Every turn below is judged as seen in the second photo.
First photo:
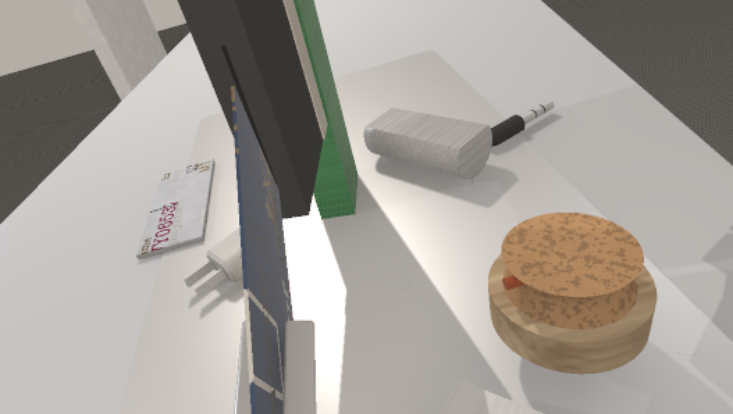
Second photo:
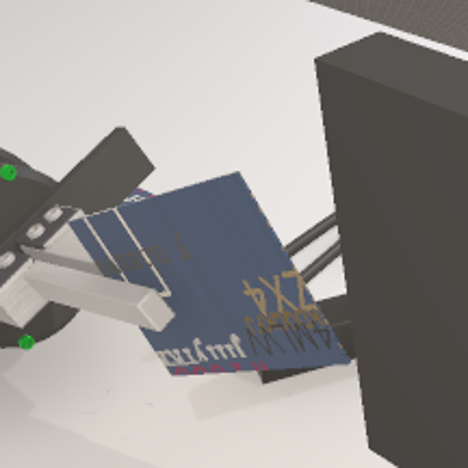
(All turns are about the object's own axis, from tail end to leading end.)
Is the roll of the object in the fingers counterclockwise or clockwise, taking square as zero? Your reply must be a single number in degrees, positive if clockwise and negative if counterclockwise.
11.0

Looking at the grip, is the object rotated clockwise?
Yes
